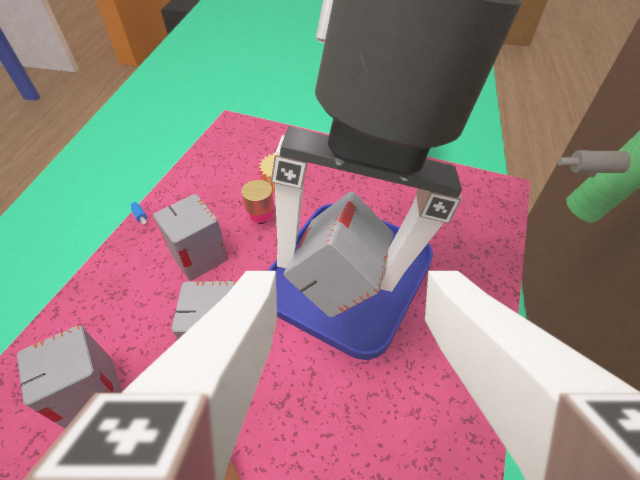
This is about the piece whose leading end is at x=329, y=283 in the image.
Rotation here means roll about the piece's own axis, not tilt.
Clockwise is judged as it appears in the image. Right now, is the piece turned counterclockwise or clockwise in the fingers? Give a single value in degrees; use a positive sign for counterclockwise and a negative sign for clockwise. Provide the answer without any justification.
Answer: -31
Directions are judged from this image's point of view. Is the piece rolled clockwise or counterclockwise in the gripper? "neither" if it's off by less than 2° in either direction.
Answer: clockwise
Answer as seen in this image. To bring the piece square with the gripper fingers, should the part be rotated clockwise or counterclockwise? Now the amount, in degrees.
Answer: counterclockwise, 31°
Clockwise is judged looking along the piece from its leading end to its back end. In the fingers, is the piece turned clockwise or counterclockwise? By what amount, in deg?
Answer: clockwise, 31°
